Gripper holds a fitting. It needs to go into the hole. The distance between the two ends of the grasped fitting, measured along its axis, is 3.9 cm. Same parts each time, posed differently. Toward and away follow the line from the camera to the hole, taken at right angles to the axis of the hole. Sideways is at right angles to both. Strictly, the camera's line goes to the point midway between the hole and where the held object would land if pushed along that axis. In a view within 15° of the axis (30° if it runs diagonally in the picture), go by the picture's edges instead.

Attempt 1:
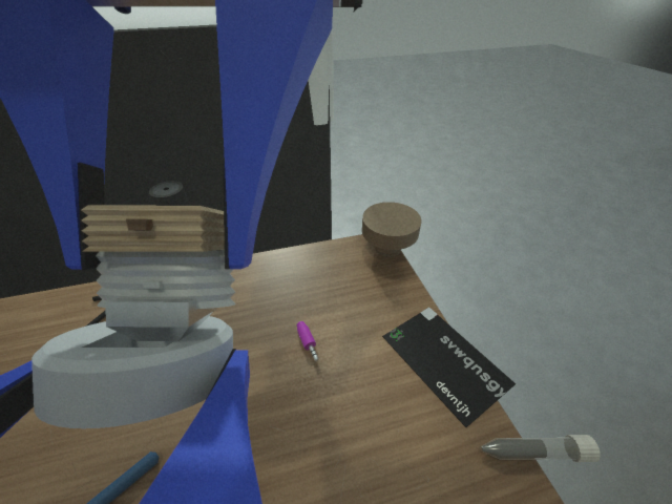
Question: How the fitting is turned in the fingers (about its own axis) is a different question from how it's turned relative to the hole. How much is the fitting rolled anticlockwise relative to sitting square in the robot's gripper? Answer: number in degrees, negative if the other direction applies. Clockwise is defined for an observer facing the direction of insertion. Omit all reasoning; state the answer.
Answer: 0.0
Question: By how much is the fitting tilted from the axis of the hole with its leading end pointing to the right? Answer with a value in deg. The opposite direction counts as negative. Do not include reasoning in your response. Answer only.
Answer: -0.1
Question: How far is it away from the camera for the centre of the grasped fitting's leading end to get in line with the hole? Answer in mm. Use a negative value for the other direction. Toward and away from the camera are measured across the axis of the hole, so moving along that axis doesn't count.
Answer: 4.9

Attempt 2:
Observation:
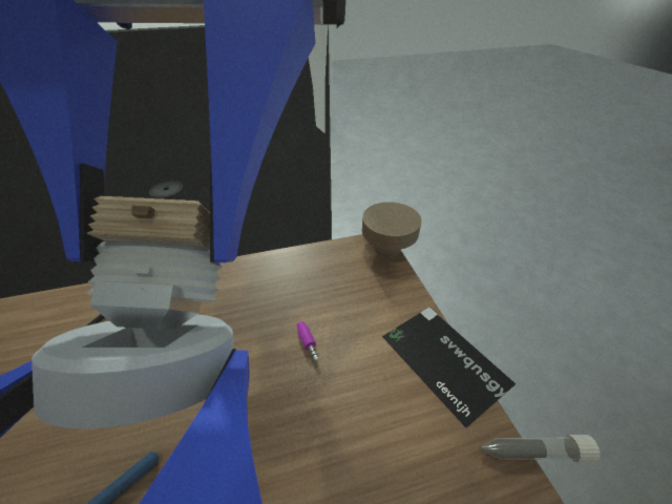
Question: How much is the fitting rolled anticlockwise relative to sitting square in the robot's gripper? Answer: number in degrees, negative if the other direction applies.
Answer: 0.3
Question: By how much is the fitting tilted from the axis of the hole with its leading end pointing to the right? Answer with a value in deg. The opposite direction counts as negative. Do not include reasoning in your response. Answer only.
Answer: -10.5
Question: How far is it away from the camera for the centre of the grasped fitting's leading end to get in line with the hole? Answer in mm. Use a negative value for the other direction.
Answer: -0.2

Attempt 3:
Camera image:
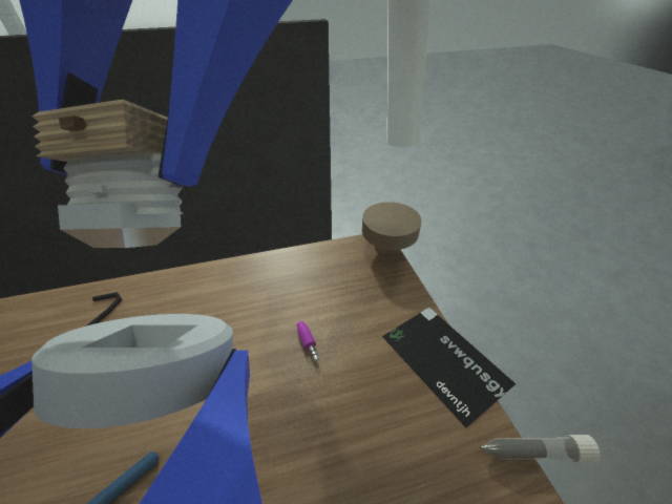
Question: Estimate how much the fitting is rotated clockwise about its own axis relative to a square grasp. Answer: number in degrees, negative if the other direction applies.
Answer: -0.7
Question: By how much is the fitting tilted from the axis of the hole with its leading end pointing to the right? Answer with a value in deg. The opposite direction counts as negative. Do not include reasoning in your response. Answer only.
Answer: 2.2
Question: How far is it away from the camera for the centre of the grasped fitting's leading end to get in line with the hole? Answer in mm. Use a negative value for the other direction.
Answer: -4.2

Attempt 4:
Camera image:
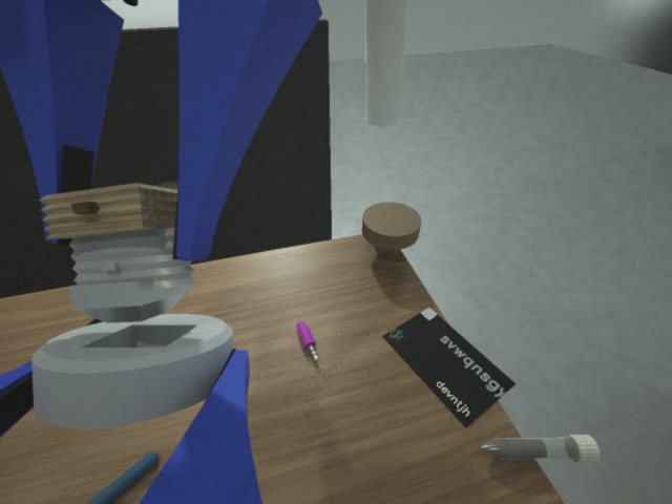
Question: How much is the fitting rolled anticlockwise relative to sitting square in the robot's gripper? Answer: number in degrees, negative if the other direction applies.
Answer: 0.8
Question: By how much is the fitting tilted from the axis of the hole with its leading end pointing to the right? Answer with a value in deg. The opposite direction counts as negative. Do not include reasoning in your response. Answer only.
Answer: 4.7
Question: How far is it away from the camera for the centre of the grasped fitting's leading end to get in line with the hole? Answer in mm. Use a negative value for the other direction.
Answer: -2.1

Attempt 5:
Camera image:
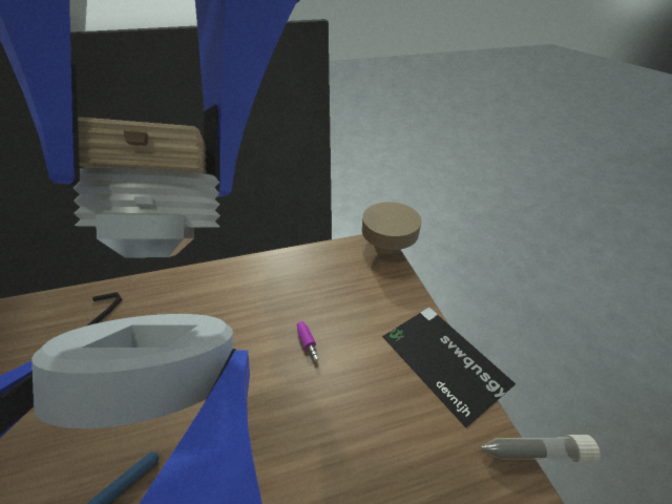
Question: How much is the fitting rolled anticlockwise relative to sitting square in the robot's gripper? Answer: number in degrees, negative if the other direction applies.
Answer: -28.9
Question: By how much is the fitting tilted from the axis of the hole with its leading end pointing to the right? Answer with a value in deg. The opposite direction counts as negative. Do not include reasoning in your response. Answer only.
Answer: 0.0
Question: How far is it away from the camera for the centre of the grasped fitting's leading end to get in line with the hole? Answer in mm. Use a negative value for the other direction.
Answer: -3.3
